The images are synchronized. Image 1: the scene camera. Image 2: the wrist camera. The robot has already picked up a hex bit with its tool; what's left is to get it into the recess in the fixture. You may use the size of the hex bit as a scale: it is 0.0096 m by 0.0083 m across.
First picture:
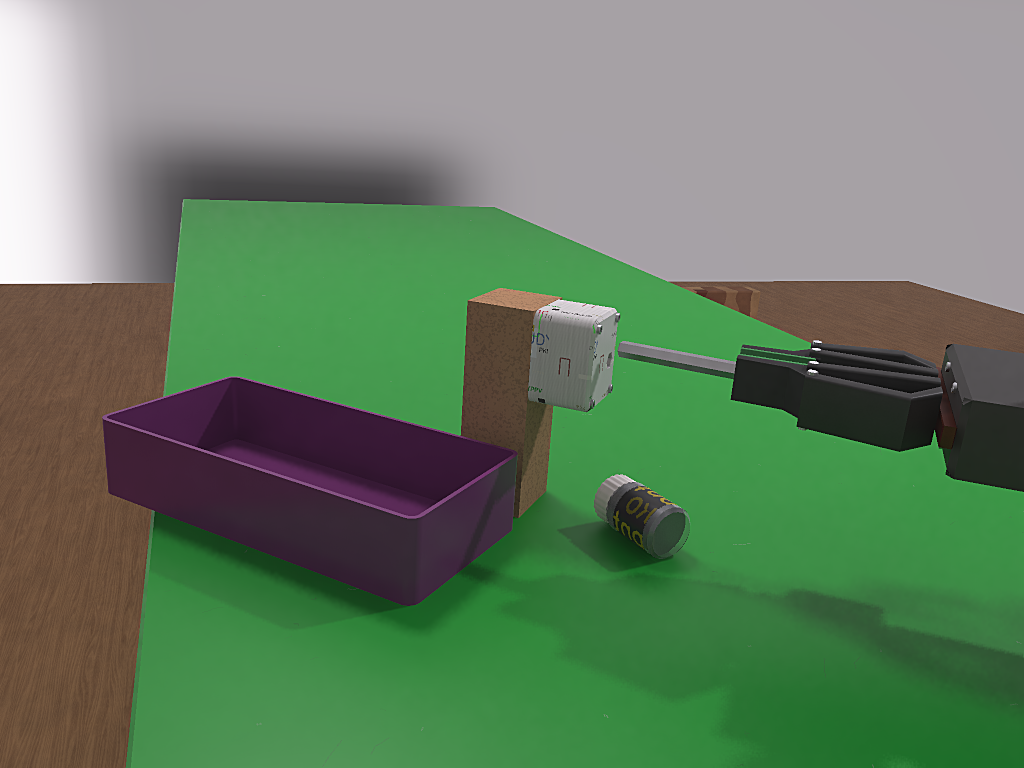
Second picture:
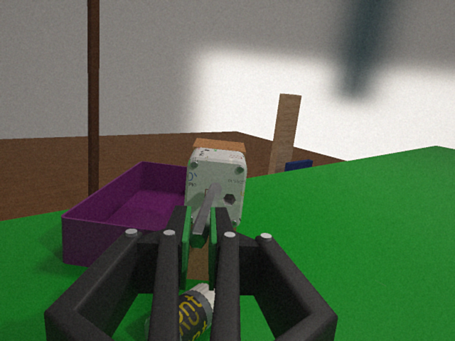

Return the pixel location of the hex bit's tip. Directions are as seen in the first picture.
(620,348)
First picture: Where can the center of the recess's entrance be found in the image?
(609,360)
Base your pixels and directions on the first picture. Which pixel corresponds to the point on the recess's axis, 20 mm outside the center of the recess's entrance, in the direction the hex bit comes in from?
(642,366)
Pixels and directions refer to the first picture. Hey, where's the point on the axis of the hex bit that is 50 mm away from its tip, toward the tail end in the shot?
(706,365)
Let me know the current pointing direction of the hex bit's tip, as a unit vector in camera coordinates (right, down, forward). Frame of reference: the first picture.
[-0.88, -0.20, 0.43]
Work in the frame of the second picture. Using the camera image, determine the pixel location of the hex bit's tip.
(215,187)
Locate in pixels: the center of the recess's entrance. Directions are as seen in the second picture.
(229,199)
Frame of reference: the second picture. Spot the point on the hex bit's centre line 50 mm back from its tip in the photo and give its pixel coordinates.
(206,214)
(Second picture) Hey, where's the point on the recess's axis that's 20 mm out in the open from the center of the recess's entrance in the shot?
(229,209)
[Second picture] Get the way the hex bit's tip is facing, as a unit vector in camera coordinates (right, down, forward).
[0.07, -0.26, 0.96]
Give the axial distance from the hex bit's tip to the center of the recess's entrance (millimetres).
8.7 mm
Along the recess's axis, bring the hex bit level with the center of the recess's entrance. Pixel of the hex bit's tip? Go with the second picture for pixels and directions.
(216,184)
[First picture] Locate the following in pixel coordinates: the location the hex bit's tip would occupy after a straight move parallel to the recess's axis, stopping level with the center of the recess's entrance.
(605,346)
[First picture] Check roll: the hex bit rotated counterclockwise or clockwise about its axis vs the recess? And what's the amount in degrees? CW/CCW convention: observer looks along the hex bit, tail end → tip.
counterclockwise, 2°
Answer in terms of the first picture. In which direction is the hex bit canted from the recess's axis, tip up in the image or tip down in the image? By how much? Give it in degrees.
up, 1°
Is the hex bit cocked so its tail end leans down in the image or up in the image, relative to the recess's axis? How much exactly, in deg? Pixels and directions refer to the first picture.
down, 1°
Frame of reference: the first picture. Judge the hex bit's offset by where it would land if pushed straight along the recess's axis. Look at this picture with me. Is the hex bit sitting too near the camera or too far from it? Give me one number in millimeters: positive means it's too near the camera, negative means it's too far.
+13.8 mm
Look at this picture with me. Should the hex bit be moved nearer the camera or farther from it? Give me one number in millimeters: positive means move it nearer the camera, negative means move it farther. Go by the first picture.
-13.8 mm
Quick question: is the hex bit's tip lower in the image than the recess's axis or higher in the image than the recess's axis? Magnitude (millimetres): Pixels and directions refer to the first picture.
higher, 7.8 mm
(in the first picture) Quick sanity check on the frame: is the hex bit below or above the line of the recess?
Above
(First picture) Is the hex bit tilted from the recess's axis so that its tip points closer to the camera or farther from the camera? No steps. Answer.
farther
